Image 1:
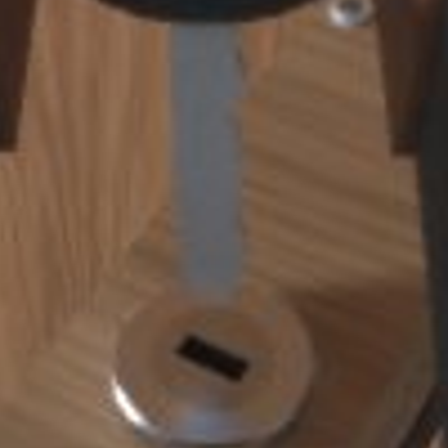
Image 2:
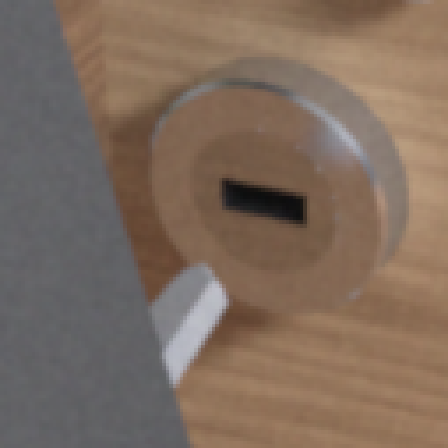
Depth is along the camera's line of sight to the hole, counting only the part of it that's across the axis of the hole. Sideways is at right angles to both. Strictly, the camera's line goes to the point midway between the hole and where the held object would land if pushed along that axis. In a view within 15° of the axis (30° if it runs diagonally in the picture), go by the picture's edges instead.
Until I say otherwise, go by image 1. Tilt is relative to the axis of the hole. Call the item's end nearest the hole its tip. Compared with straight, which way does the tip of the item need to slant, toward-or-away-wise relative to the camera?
Away from the camera
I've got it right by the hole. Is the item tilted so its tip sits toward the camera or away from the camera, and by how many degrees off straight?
Tip toward the camera, 6.5°
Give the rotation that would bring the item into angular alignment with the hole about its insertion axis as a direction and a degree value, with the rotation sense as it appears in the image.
clockwise 29.1 deg
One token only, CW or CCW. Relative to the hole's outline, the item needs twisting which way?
CW
